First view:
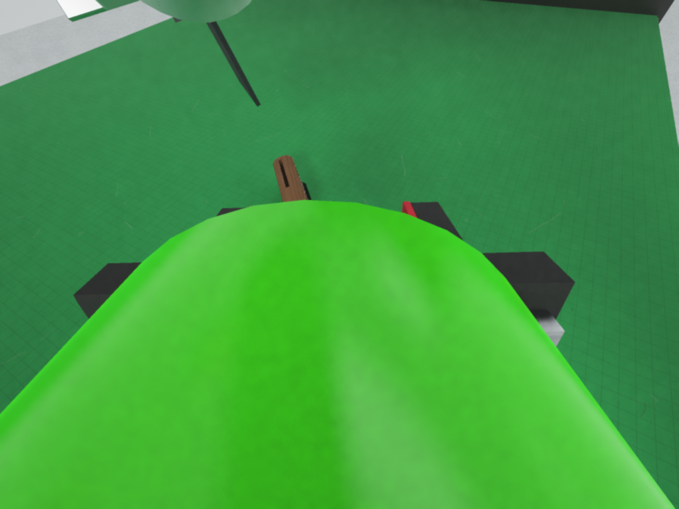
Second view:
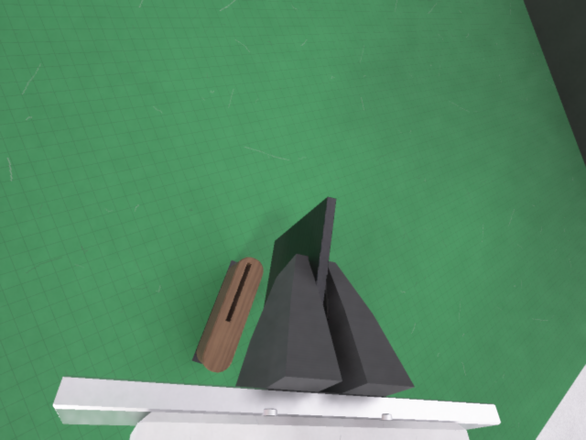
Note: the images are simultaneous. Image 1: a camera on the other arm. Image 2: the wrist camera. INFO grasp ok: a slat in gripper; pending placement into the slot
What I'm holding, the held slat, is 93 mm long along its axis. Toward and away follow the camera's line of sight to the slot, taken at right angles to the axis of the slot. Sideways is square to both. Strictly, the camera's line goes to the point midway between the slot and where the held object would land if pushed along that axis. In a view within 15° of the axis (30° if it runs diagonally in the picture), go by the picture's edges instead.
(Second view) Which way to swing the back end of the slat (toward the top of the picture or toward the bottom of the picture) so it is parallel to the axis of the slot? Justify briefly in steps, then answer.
Tip at [270, 282]
50 mm back along its center line: [291, 277]
If it were straight, that would be at [304, 272]
The difference has a component of 5.5 px toward the bottom of the picture
At about 2.32 px/mm, that's 5.5 / 2.32 = 2.4 mm
Its back end leans asin(2.4 / 50) = 3° that way, so its tip points toward the top of the picture
=> up
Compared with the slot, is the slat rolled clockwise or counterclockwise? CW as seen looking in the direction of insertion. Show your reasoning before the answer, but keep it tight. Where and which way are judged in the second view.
Across its tip, its midline runs from [263, 325] to [277, 241]
Matched to the slot, that would run from [255, 323] to [284, 243]
So it's rolled about 11° counterclockwise
=> counterclockwise
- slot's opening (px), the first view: [283, 172]
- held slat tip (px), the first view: [249, 92]
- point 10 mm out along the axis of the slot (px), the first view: [280, 164]
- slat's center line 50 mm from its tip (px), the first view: [211, 24]
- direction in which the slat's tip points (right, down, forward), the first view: [0.25, 0.46, 0.85]
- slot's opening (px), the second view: [239, 291]
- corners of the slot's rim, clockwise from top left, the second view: [247, 262], [251, 263], [230, 322], [225, 320]
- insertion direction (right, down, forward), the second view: [-0.37, 0.24, 0.90]
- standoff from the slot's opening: 83.1 mm
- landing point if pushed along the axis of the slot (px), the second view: [239, 291]
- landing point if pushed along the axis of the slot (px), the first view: [283, 172]
